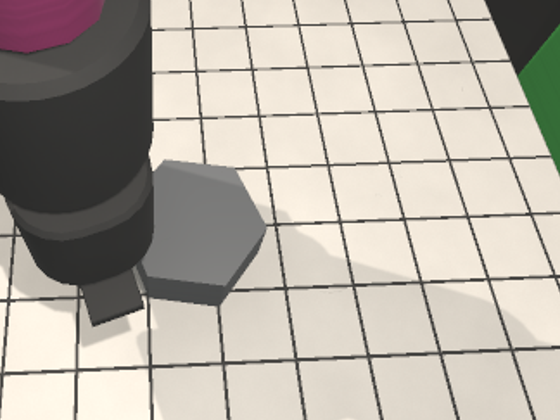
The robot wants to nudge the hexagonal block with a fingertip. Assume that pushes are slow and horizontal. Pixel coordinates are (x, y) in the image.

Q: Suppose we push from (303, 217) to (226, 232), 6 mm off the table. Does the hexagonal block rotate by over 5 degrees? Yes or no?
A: No
